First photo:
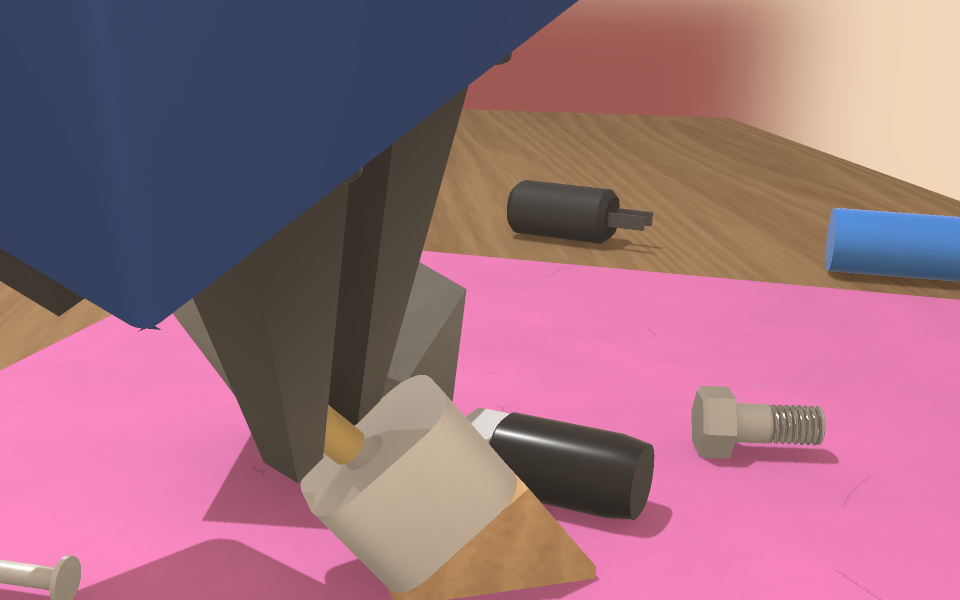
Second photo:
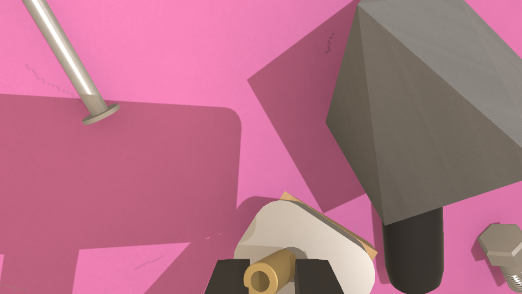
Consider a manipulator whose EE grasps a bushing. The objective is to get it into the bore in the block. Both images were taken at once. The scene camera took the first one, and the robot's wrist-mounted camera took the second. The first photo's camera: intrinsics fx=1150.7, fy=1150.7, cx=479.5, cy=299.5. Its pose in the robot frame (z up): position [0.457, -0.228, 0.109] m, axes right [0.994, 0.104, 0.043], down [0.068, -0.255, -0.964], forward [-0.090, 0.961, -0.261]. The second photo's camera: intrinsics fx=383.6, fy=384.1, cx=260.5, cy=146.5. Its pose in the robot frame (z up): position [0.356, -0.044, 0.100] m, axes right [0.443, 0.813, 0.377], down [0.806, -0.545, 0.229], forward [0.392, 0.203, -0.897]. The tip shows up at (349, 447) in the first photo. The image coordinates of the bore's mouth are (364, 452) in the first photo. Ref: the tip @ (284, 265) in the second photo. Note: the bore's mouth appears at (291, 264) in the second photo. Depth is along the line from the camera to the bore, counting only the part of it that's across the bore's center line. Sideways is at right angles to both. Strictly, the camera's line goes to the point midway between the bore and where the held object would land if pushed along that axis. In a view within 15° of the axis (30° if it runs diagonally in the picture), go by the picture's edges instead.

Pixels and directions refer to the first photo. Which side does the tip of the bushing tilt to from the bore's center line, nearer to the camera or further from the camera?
Further

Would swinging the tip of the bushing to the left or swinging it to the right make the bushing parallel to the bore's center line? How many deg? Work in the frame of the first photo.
Left, 6.9°

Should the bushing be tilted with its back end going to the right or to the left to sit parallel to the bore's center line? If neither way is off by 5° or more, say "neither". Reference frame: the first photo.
Right

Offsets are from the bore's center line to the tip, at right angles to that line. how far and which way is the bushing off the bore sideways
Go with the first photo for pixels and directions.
1.4 mm left

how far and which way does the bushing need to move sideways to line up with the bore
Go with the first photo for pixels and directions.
1.4 mm right
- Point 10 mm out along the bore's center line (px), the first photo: (330, 416)
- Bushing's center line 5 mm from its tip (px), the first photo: (330, 432)
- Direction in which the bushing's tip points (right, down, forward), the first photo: [0.61, 0.59, 0.53]
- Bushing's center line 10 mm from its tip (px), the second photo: (270, 274)
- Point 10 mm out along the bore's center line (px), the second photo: (286, 271)
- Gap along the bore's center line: 3.0 mm
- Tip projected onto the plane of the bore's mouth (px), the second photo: (286, 263)
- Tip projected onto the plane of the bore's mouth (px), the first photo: (359, 458)

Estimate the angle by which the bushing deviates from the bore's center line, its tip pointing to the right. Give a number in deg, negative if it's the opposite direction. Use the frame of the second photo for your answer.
9.1

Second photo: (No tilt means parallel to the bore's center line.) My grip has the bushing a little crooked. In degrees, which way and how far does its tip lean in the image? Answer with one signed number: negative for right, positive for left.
-9.1°
